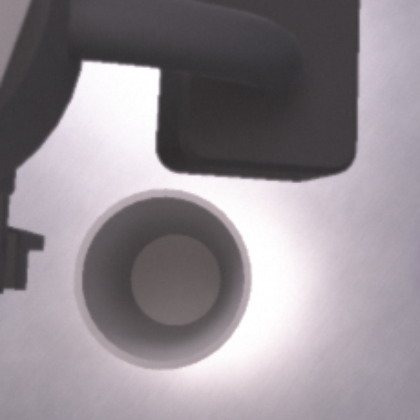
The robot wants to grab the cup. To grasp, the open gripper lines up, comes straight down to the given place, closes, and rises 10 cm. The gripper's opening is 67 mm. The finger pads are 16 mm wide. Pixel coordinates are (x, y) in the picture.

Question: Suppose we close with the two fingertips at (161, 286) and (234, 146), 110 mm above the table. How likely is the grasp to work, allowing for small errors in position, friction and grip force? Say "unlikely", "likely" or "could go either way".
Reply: could go either way
